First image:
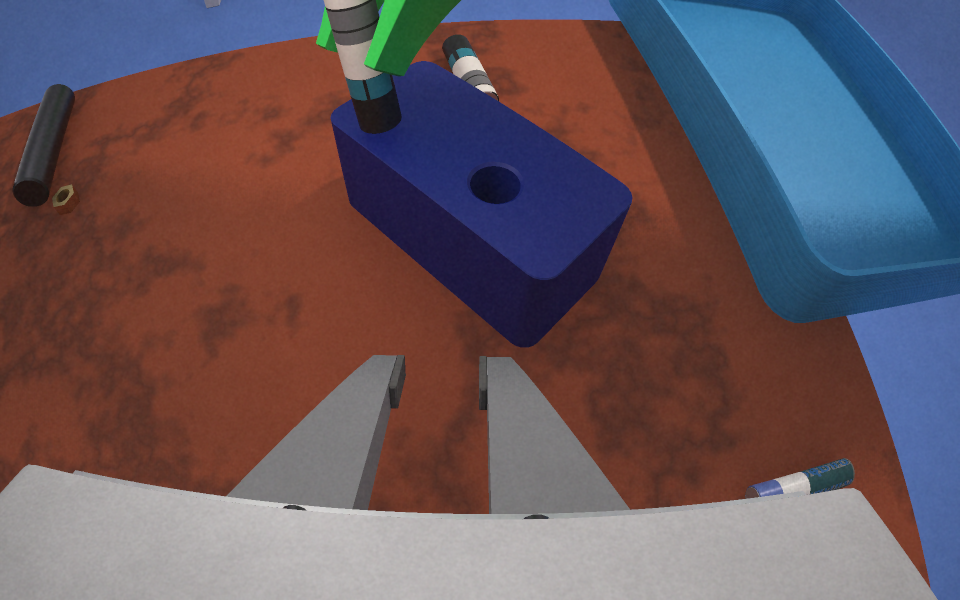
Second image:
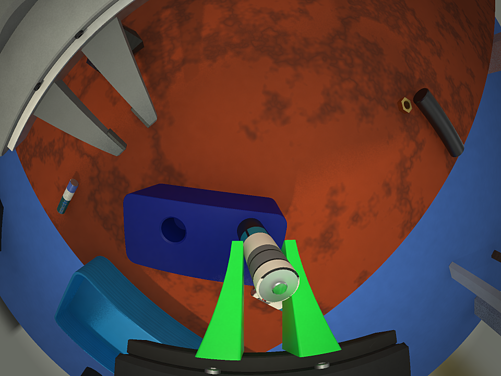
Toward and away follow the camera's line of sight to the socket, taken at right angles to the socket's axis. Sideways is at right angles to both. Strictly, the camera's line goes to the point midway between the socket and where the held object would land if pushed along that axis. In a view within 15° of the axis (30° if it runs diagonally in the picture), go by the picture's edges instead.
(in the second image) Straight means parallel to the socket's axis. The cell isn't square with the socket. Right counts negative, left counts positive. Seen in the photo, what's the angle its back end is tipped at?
-9°
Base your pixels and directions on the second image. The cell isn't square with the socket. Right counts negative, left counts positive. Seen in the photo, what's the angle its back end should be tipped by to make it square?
9°
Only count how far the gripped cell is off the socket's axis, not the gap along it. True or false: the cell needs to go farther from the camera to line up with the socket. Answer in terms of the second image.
True
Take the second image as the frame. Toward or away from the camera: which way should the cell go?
Away from the camera
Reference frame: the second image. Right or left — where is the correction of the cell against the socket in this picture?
Left
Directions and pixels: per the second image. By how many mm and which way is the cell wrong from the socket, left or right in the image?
38 mm right
